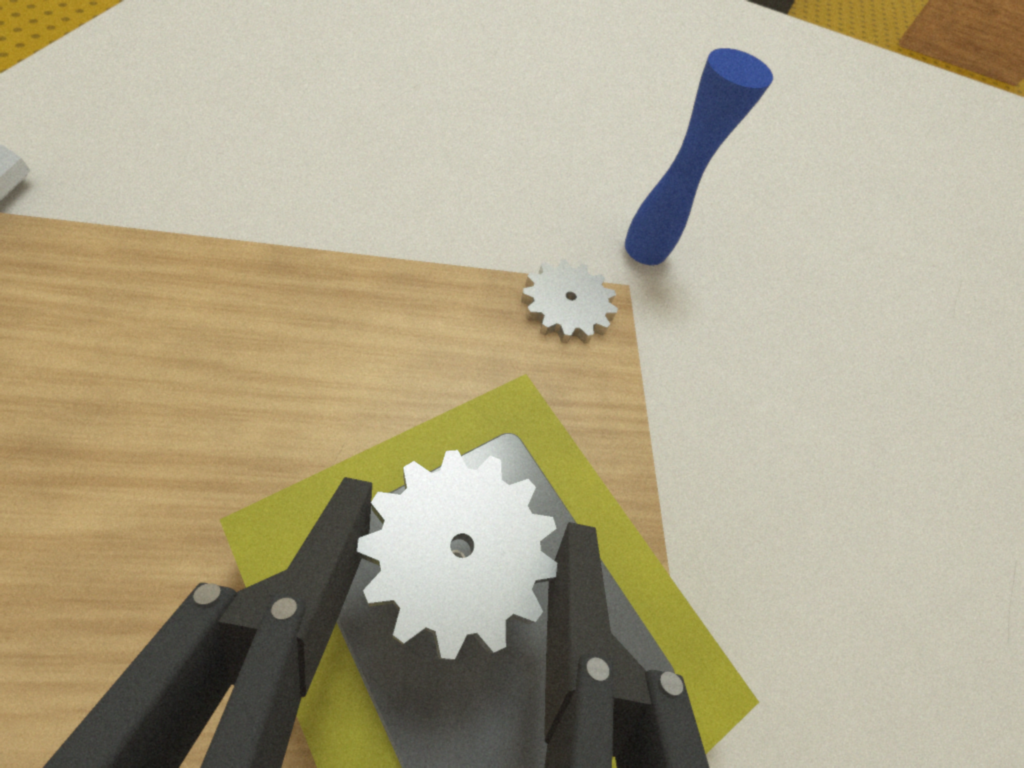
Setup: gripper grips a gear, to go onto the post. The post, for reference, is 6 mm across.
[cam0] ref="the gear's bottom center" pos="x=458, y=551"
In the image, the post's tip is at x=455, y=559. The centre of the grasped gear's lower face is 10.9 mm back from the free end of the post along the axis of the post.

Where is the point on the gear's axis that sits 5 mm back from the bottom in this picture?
x=461, y=547
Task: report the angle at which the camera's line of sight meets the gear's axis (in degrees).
13
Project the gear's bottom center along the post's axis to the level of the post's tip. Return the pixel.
x=456, y=559
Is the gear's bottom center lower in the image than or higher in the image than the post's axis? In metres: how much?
0.0001 m lower
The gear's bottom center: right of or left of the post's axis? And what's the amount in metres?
0.0001 m right
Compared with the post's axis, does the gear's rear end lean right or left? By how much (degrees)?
3° right
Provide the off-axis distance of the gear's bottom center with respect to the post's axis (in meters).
0.0001
